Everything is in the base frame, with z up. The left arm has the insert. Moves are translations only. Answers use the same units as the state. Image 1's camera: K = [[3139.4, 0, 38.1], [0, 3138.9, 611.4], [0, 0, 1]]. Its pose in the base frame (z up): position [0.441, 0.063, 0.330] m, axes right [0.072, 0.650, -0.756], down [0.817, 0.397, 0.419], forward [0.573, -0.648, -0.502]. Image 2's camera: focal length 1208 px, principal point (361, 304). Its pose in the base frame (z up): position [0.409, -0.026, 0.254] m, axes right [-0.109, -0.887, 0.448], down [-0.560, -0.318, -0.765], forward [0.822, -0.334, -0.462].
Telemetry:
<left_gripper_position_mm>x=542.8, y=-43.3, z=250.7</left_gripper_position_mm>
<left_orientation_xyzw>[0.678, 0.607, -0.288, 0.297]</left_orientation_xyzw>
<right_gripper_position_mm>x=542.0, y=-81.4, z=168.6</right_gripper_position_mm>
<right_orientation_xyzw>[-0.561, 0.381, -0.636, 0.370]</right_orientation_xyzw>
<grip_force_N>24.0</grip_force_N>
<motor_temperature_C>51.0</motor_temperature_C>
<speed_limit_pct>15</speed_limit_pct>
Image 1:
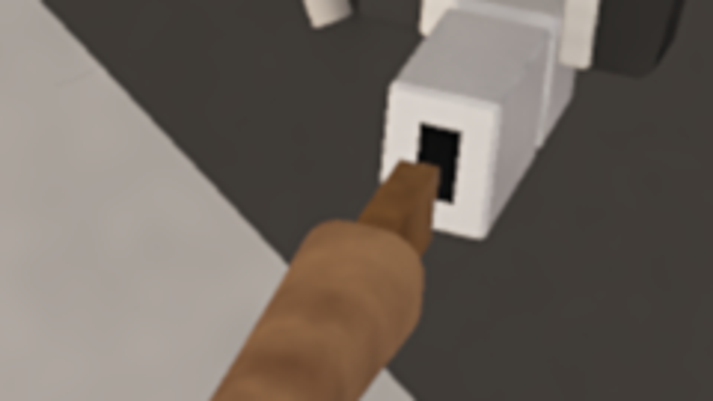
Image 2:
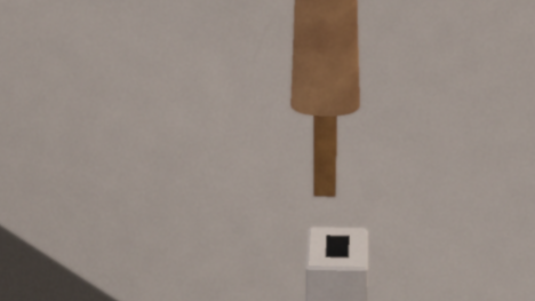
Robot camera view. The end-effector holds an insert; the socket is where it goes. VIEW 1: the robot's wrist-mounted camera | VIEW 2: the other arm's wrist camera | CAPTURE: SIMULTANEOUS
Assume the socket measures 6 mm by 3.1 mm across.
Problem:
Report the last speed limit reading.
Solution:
15%
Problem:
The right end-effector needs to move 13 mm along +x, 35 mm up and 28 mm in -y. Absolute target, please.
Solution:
x=555.0, y=-109.4, z=203.6
